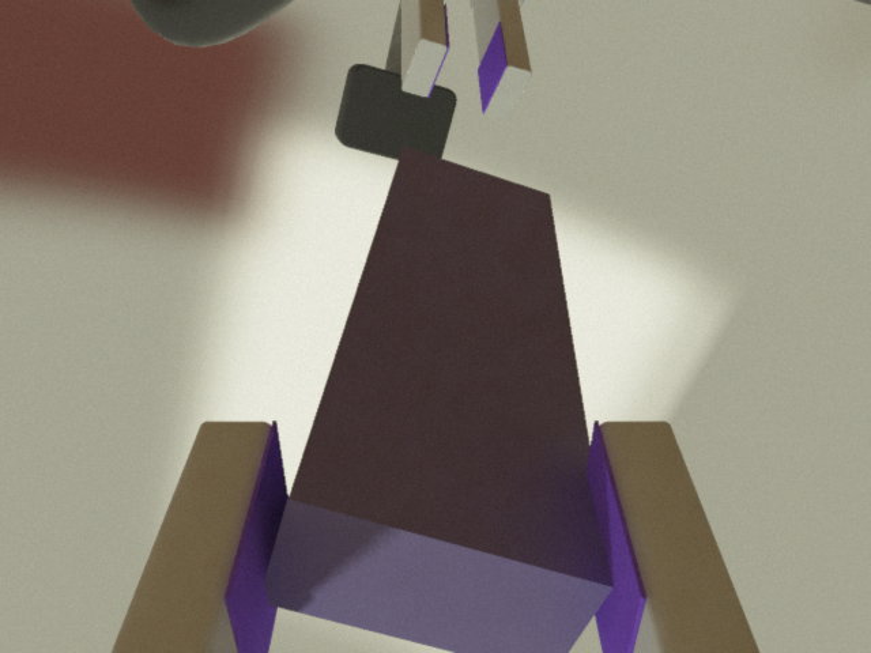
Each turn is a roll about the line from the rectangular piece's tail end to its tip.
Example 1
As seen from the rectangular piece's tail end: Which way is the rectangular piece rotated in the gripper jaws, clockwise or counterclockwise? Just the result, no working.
clockwise
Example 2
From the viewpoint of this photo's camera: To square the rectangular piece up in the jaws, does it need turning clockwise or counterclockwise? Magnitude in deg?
17.4° counterclockwise
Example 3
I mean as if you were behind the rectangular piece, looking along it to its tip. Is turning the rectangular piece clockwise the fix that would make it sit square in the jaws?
no
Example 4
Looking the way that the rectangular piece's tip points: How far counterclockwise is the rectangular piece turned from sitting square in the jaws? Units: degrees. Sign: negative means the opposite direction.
-17.4
